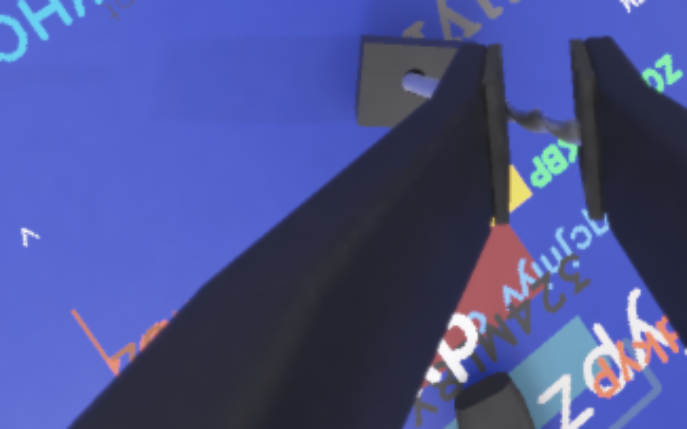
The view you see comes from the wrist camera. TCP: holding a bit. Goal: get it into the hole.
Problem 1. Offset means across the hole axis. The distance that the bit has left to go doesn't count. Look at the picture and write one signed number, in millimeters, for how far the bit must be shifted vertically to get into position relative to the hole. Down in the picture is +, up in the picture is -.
+1.4 mm

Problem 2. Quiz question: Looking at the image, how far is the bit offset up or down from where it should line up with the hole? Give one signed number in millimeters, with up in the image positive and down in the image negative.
+1.4 mm

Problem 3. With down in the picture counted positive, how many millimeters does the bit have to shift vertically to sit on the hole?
1.4 mm

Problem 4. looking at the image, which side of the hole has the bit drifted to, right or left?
left

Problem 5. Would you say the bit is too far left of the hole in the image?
Yes

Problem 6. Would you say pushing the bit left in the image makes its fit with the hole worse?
Yes

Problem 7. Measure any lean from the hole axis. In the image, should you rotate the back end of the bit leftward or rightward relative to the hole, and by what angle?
Leftward, 19°
